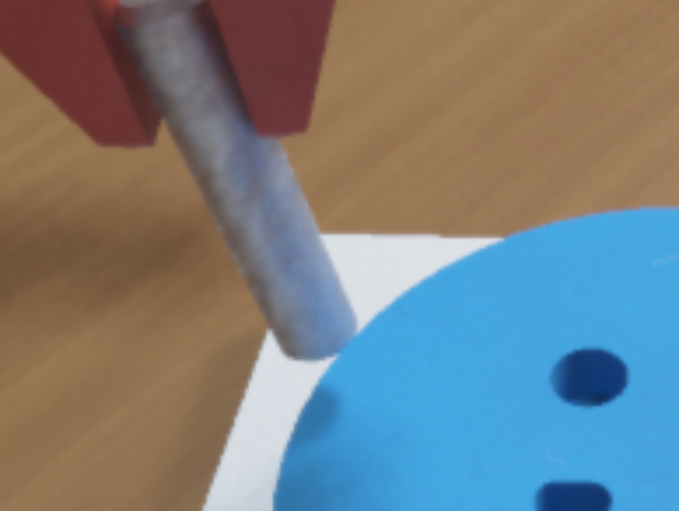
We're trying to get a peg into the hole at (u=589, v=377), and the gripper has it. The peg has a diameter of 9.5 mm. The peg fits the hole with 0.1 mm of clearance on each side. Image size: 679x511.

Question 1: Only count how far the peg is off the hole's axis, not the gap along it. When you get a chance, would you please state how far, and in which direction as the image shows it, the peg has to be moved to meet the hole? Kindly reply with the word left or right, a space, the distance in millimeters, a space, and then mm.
right 30.2 mm
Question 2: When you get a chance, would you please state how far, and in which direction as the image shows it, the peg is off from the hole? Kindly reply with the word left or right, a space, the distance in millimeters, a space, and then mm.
left 30.2 mm
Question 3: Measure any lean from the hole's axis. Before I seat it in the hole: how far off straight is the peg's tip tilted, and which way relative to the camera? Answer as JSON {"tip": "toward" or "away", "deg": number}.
{"tip": "toward", "deg": 9}
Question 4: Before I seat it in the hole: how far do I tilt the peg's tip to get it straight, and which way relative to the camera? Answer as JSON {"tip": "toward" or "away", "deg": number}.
{"tip": "away", "deg": 9}
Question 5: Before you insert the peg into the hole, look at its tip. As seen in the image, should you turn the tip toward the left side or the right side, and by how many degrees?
The left side, 7 degrees
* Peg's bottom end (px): (322, 342)
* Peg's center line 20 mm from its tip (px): (254, 196)
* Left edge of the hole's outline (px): (550, 384)
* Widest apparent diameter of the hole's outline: 79 px
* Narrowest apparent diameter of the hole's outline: 58 px
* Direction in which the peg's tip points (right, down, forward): [0.21, 0.71, 0.68]
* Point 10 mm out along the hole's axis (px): (584, 319)
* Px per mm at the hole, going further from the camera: 6.1
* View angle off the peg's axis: 56°
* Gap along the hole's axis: 10.5 mm
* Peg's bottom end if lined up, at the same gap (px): (584, 316)
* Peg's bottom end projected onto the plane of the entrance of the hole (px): (342, 401)
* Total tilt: 12°
